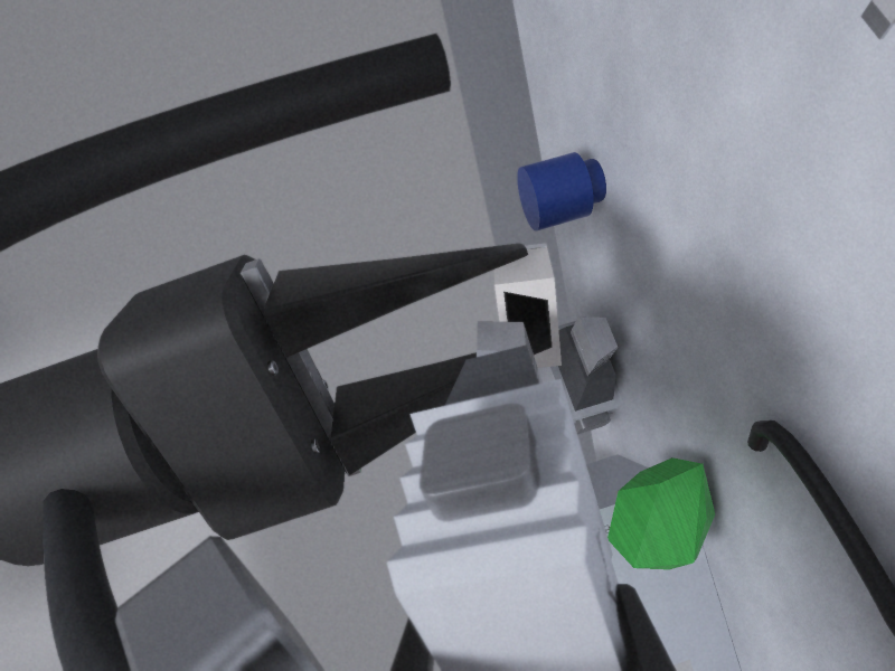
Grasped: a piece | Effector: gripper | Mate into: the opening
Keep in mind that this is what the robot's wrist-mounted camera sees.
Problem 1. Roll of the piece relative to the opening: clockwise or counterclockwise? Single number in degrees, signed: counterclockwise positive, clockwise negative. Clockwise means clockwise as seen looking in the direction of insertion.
9
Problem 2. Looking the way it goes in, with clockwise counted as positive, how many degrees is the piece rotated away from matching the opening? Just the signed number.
-9
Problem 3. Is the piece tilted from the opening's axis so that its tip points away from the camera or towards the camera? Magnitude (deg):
towards, 4°
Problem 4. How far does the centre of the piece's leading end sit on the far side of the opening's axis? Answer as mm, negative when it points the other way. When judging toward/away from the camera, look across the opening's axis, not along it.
2.0
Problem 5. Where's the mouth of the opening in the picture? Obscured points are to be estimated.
(529, 326)
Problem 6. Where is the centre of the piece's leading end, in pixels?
(509, 348)
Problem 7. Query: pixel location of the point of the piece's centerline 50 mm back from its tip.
(516, 457)
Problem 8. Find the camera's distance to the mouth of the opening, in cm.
20.8 cm
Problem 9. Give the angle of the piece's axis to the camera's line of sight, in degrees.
34°
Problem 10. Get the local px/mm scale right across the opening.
3.0
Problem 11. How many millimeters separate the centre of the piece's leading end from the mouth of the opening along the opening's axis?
10.2 mm
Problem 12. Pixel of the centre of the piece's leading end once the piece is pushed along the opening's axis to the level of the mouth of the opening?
(509, 333)
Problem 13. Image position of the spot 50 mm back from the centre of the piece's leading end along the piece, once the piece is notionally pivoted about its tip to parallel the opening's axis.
(515, 446)
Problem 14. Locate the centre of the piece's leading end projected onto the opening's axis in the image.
(530, 341)
